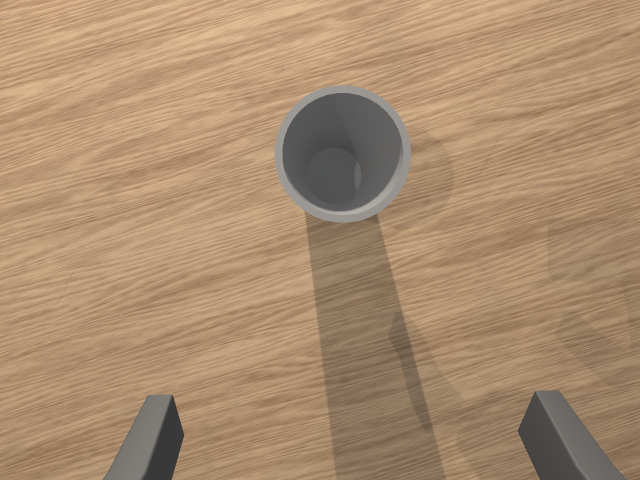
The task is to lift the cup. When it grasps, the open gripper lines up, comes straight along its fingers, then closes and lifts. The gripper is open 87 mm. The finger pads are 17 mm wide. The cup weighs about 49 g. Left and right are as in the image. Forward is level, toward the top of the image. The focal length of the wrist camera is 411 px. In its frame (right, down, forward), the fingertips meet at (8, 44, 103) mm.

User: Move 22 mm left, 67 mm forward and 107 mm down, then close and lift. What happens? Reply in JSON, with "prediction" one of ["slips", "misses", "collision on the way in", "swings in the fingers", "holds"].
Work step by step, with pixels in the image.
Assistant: Open fingertips: (202, 185) and (376, 185)
Their height above the table: 71 mm
Way in: a finger hits the cup at (381, 208).
Answer: {"prediction": "collision on the way in"}
